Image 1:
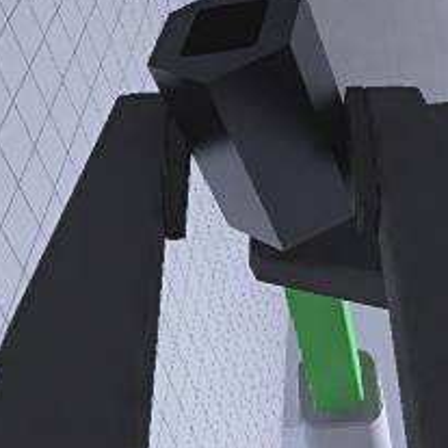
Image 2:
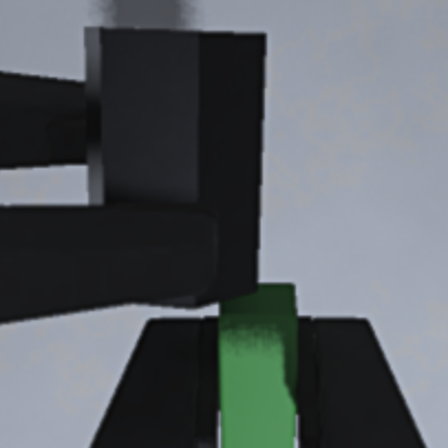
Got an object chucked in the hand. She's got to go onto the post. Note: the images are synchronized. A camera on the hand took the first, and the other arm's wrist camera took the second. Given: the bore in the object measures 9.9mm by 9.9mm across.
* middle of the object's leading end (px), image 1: (296, 193)
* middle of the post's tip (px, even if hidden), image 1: (286, 155)
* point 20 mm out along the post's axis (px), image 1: (262, 51)
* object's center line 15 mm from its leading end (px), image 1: (263, 115)
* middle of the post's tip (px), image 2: (257, 298)
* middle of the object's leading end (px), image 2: (172, 286)
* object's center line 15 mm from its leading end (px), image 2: (173, 161)
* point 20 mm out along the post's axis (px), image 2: (257, 137)
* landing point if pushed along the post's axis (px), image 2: (173, 303)
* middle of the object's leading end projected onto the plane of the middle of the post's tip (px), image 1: (299, 204)
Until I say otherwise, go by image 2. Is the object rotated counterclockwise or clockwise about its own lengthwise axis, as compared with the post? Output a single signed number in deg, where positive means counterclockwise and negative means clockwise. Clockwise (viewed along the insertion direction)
-11
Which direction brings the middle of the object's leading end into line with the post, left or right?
right
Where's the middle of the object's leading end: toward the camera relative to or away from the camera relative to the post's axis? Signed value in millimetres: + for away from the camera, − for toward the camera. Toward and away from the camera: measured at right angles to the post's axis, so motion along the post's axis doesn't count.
-1.1
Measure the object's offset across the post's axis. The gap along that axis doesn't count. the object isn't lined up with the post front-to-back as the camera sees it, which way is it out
forward, toward the camera
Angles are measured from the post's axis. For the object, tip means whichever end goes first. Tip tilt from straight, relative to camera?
8° toward the camera.
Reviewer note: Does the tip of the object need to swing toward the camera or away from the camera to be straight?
The tip needs to swing 8° away from the camera.
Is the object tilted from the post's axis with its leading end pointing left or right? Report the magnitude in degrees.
2° left
